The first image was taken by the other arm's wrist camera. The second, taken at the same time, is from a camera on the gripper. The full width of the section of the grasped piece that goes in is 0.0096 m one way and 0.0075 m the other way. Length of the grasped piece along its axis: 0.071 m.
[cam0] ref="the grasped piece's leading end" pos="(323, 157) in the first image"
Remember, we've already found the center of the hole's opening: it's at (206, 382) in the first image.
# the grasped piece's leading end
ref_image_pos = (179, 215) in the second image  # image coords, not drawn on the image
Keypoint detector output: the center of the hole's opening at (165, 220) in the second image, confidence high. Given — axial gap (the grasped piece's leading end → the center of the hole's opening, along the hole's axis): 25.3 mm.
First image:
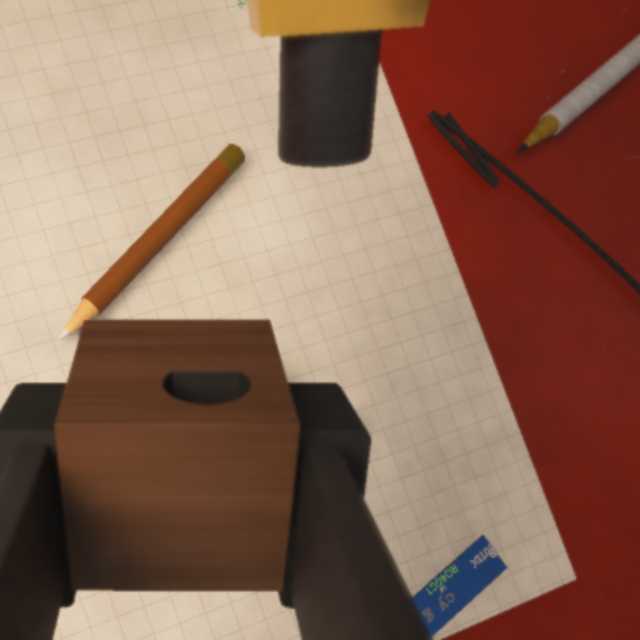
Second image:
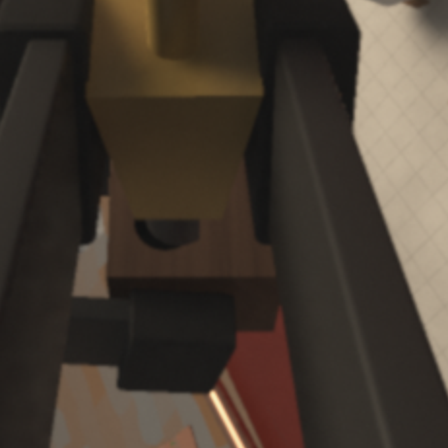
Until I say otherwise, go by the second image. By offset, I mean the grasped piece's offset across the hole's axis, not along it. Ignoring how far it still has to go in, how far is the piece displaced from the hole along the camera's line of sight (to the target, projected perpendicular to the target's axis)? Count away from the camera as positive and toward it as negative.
-11.8 mm
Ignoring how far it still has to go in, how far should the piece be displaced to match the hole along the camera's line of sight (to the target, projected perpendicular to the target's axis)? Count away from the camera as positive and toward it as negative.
+11.8 mm
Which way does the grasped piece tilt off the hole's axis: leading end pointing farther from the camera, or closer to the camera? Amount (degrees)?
closer, 3°
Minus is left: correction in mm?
-2.2 mm
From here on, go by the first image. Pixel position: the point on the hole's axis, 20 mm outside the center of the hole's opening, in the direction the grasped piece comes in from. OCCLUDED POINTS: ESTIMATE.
(210, 215)
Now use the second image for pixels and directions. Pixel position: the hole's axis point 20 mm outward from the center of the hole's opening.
(163, 160)
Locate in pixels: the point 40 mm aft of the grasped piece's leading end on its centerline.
(173, 22)
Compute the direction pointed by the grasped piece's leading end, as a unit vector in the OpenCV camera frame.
[0.04, 0.67, 0.74]
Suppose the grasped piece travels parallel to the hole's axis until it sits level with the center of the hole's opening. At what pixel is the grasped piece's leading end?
(179, 288)
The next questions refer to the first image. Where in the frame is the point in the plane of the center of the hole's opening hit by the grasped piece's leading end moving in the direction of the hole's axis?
(301, 374)
